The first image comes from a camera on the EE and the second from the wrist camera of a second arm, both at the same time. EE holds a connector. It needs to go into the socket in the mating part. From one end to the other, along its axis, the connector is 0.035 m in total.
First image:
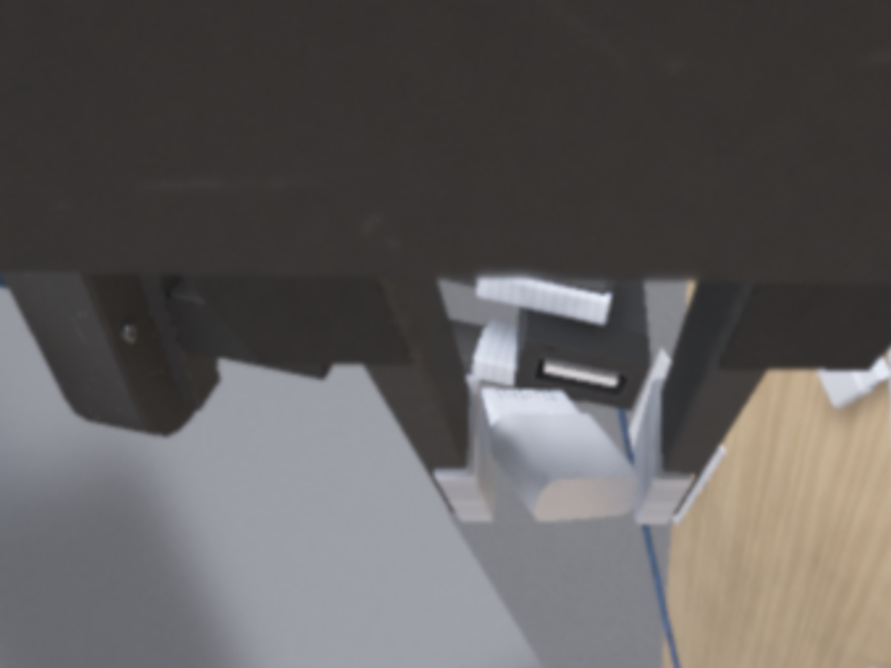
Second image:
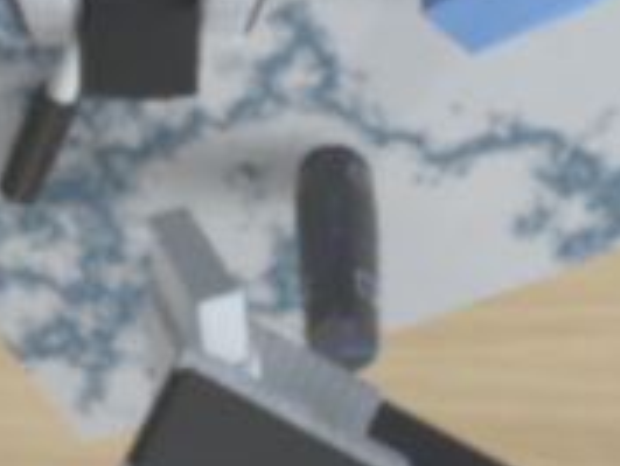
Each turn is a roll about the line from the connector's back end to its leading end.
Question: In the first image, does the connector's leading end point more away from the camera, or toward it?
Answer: away

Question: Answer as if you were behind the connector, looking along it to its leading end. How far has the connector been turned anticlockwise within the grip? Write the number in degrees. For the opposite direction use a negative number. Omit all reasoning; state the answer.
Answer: -21

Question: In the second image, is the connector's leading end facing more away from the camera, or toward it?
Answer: toward

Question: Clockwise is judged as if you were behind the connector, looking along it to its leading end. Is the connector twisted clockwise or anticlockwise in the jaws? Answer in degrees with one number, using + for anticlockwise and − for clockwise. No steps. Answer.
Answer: -21
